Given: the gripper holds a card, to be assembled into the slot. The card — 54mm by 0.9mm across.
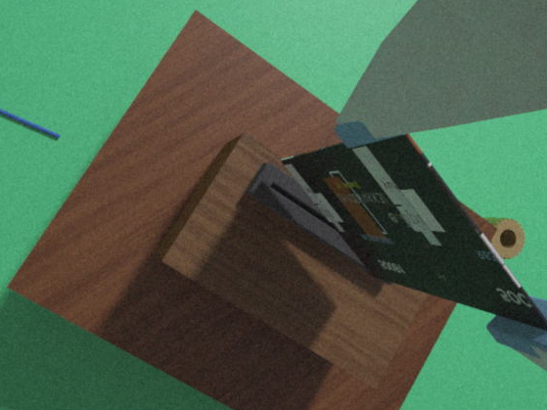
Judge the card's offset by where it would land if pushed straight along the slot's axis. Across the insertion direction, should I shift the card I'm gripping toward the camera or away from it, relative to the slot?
I should shift it away from the camera.

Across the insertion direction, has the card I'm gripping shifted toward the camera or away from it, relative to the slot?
It has shifted toward the camera.

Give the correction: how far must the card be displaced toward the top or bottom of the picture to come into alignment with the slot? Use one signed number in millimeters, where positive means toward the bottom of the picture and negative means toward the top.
+2 mm

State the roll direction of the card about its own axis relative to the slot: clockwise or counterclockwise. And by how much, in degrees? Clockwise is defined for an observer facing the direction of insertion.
clockwise, 17°

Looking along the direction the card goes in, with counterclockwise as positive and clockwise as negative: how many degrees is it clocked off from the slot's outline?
-17°

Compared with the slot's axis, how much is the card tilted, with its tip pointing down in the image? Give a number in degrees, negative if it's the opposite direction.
0

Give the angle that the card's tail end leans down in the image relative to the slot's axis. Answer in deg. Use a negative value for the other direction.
0

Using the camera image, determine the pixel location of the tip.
(328, 219)

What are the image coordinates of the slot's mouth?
(332, 225)

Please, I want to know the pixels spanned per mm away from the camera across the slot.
2.5

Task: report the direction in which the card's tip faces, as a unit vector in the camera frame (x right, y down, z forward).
[-0.26, 0.00, 0.96]

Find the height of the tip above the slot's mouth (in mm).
8 mm

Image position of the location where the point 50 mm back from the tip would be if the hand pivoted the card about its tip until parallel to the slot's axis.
(395, 225)

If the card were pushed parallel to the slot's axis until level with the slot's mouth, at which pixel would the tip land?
(321, 218)

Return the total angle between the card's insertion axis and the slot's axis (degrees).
0°
